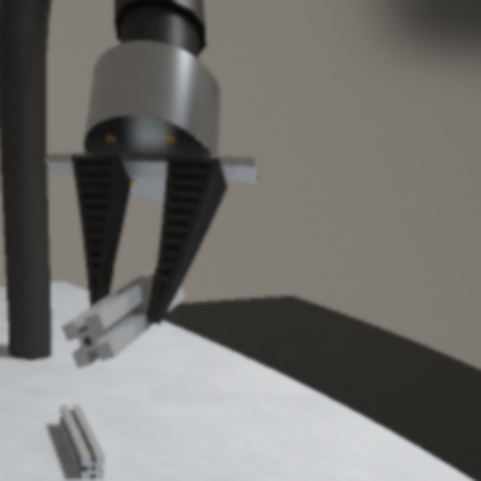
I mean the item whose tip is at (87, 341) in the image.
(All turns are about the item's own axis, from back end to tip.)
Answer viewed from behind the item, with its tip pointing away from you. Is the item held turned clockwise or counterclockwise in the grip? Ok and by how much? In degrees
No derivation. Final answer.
23° clockwise

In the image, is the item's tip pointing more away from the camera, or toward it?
Toward

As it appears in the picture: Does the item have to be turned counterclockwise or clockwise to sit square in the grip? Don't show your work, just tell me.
Clockwise
